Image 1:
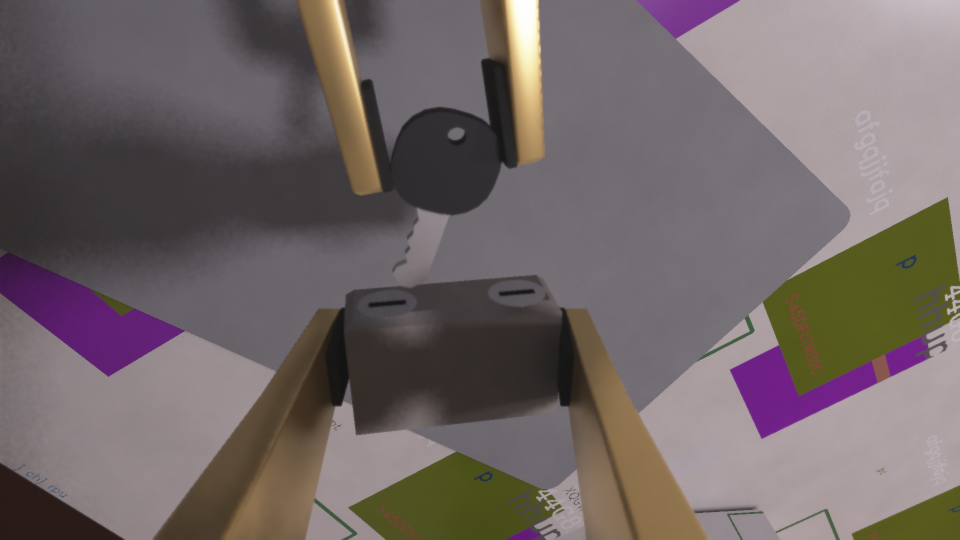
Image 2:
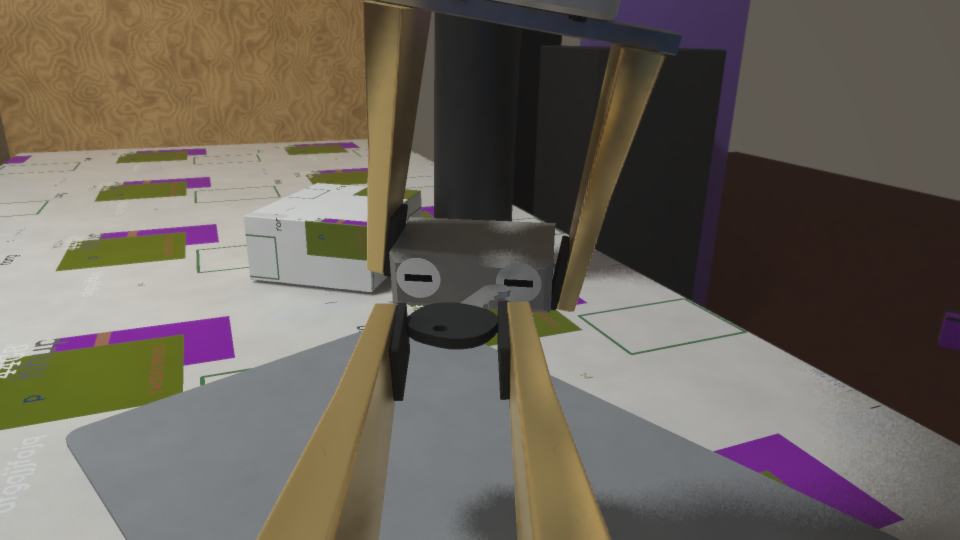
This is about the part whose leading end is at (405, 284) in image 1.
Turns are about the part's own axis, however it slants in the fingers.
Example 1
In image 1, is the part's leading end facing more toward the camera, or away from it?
Away
